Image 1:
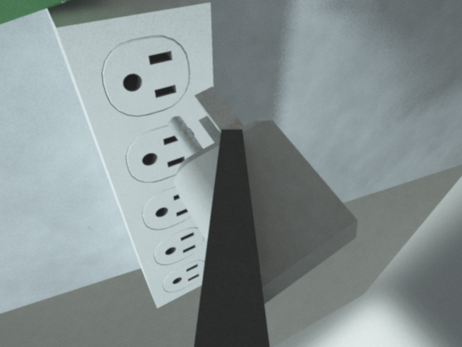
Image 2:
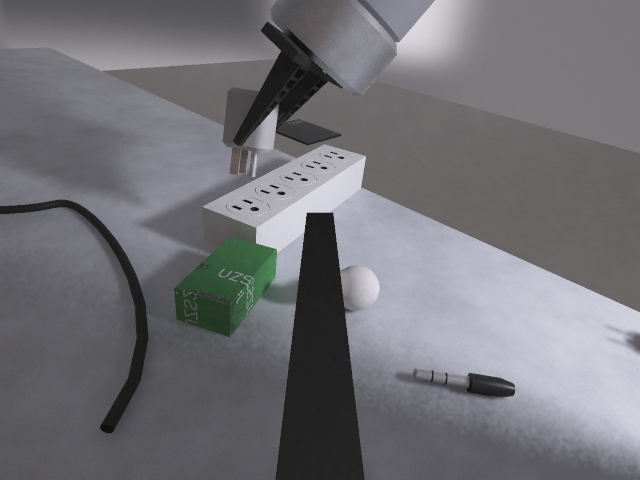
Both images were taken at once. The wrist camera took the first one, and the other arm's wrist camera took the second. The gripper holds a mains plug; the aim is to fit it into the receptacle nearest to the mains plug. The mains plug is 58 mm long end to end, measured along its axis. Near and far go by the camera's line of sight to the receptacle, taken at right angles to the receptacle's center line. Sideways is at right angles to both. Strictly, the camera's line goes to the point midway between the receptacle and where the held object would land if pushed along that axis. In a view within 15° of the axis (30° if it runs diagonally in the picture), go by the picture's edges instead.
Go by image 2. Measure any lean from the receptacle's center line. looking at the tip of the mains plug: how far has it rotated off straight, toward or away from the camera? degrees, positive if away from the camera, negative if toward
-16°

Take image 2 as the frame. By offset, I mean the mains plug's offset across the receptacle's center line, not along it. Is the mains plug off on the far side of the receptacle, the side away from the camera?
Yes

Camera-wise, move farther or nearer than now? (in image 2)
Nearer

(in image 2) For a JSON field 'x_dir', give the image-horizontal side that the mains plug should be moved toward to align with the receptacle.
right

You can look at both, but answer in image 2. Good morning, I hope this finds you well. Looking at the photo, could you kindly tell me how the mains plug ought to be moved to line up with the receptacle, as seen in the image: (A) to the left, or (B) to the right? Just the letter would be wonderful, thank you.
B

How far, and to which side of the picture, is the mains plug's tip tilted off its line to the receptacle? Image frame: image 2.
6° to the left

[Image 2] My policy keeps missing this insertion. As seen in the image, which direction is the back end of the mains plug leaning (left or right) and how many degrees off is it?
Right, 6 degrees

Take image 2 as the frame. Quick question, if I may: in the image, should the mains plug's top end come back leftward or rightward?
It should come back 6° leftward.
